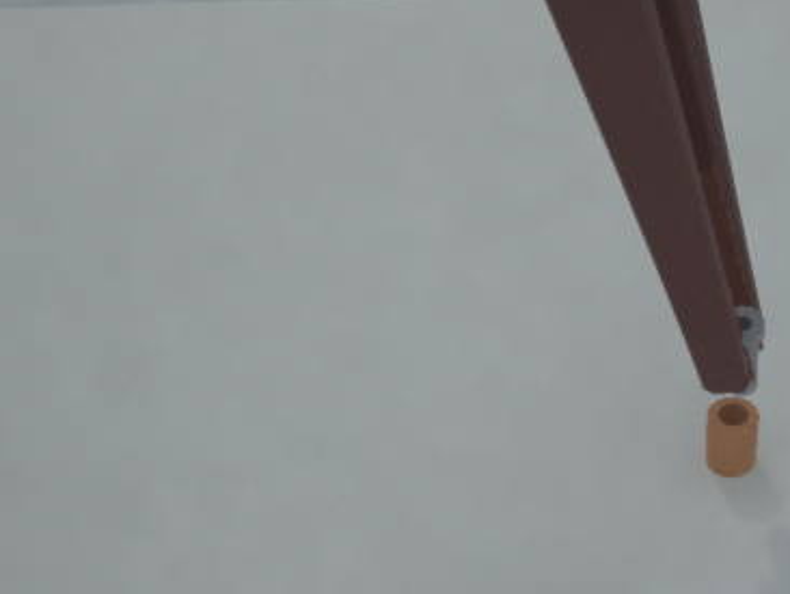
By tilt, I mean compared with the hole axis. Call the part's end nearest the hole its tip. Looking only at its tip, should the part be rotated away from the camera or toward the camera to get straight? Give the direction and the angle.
Toward the camera, 8.9°
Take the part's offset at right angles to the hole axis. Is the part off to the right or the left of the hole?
It's off to the right.
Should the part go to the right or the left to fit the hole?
It should go to the left.
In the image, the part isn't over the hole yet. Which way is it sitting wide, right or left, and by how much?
Right, 1.5 mm
